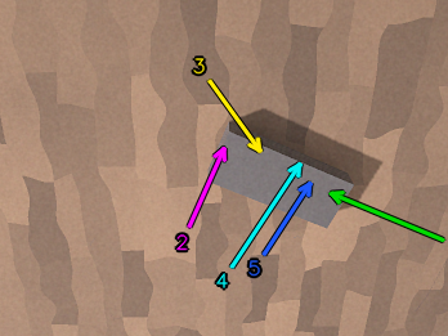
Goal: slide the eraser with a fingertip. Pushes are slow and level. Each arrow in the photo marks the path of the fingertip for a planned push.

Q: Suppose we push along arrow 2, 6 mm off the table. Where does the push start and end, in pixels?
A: From [189, 226] to [224, 148]

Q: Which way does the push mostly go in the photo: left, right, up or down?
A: up

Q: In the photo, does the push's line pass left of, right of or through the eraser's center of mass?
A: Left of it

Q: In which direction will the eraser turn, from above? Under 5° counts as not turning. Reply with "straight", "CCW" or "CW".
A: CW
